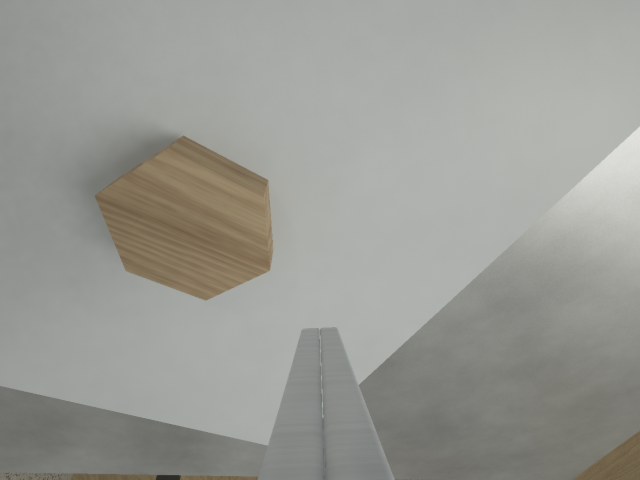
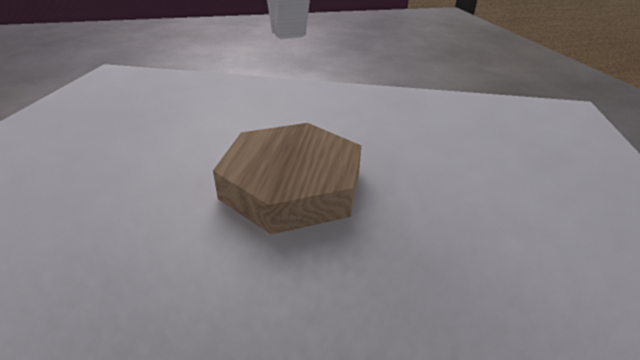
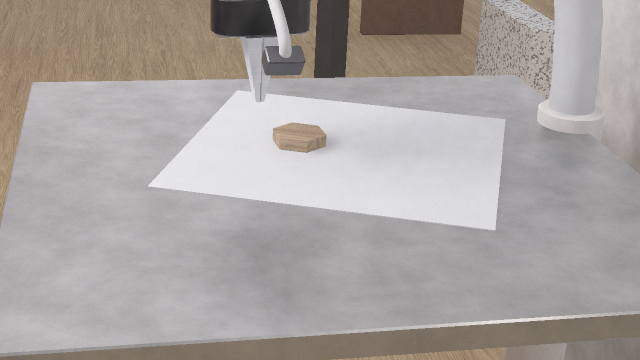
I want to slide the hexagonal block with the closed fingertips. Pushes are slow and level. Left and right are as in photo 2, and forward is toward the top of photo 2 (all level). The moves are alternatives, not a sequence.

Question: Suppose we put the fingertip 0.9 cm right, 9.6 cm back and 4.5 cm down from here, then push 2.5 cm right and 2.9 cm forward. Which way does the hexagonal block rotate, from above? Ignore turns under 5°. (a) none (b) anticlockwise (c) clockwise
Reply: b

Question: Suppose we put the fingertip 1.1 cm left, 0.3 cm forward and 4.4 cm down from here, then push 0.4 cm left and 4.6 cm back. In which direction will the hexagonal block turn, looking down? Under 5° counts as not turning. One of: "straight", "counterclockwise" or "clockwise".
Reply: counterclockwise

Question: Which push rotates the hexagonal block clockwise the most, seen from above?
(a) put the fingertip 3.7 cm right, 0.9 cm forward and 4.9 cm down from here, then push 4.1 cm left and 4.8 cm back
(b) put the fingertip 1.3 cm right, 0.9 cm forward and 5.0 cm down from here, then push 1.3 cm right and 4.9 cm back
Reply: (b)

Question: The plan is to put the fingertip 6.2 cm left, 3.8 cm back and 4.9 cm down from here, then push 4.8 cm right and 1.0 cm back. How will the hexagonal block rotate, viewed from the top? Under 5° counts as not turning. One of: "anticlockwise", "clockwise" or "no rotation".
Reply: no rotation

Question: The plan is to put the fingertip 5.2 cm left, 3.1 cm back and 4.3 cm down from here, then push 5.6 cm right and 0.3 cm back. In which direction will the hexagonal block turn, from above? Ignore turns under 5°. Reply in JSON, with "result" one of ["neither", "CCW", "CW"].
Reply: {"result": "CW"}

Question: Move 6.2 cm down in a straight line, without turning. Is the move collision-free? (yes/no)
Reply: no
